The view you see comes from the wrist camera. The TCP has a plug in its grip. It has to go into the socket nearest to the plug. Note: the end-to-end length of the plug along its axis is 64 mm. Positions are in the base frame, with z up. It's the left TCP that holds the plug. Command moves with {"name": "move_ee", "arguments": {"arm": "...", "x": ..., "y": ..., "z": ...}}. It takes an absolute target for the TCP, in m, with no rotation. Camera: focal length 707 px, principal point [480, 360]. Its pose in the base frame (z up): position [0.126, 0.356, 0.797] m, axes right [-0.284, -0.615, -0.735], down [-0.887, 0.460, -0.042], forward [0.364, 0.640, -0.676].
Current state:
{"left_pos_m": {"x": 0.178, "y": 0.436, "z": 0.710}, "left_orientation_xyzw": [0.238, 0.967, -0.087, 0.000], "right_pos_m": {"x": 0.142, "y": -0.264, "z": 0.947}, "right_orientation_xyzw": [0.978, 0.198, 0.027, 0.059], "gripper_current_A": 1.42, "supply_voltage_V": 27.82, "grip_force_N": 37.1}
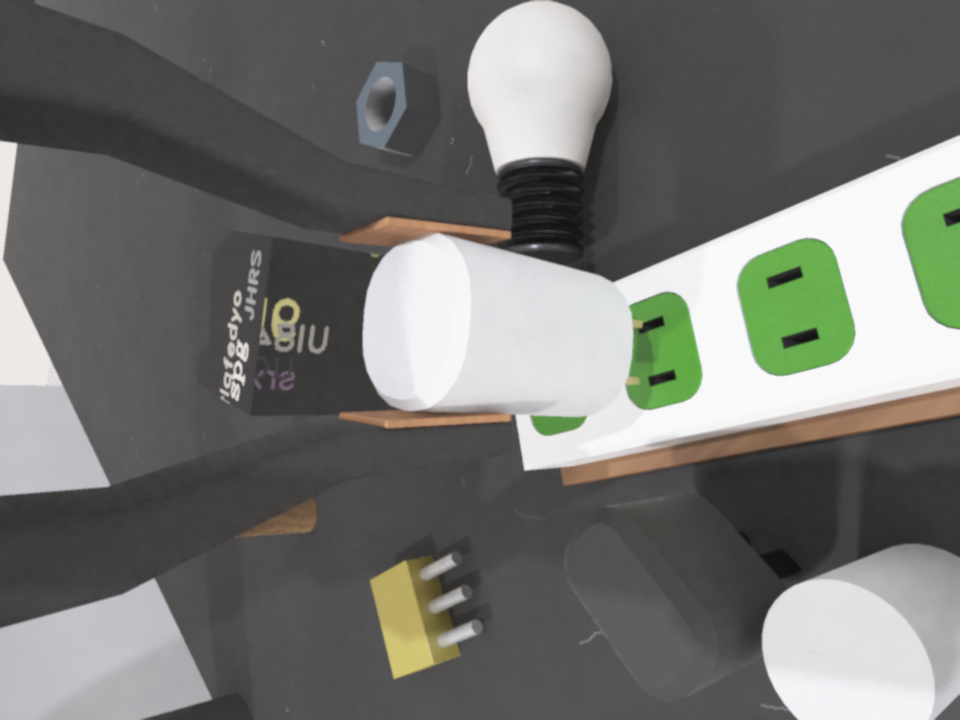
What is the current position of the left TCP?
{"x": 0.178, "y": 0.436, "z": 0.710}

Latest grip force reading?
37.1 N
